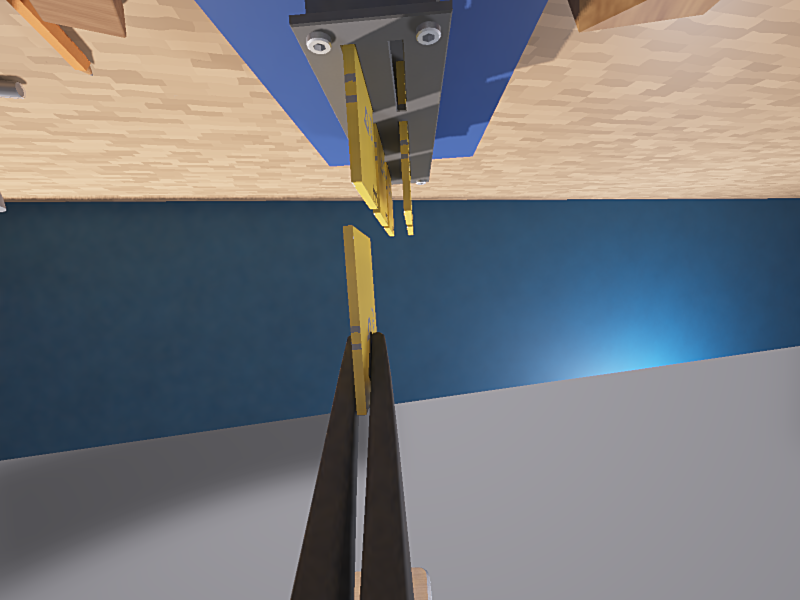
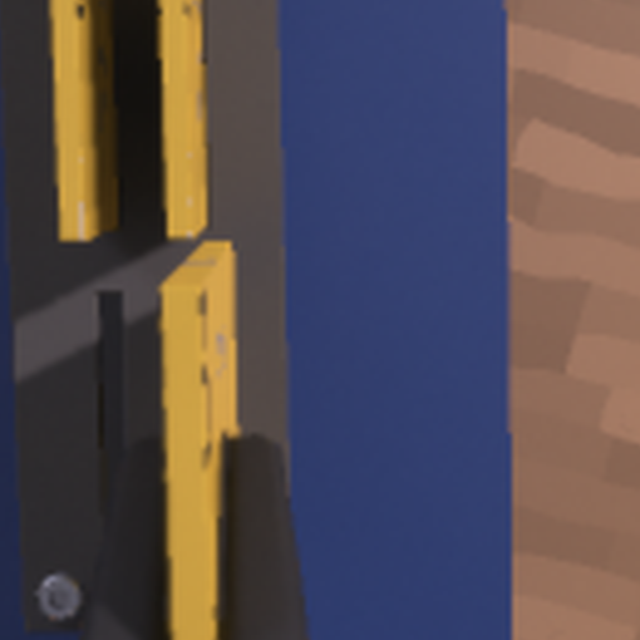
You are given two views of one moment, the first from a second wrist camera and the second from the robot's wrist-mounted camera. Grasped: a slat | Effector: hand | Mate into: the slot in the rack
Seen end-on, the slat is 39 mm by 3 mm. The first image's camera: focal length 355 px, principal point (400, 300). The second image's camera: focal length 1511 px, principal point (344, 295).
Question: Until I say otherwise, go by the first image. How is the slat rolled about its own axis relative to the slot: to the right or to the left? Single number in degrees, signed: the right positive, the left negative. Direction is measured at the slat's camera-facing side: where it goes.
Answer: 0

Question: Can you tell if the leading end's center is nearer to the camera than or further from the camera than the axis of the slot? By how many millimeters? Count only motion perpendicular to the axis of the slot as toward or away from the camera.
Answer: Further, 10.9 mm

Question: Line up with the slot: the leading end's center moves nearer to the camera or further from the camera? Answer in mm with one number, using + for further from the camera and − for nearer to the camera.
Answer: -10.9

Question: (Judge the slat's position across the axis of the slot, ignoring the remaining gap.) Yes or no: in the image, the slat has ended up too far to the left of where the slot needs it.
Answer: Yes

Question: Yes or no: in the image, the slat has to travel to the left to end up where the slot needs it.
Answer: No

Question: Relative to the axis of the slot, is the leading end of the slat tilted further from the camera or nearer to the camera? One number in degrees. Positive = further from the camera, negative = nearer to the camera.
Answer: 0

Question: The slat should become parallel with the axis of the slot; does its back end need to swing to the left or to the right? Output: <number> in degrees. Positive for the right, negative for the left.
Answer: -1

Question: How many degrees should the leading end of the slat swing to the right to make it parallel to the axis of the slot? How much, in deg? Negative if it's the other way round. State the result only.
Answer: 1
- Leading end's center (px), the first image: (358, 233)
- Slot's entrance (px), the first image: (399, 82)
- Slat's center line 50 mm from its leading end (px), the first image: (368, 373)
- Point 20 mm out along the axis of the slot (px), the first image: (402, 148)
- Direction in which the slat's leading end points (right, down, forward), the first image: [-0.06, -1.00, -0.07]
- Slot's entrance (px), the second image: (113, 433)
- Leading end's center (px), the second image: (223, 417)
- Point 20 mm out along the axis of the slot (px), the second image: (96, 462)
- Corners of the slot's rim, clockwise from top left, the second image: (96, 293), (120, 293), (130, 570), (106, 571)
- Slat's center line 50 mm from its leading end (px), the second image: (195, 527)
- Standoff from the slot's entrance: 44.3 mm
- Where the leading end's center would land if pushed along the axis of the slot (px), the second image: (234, 363)
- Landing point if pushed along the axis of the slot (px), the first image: (350, 101)
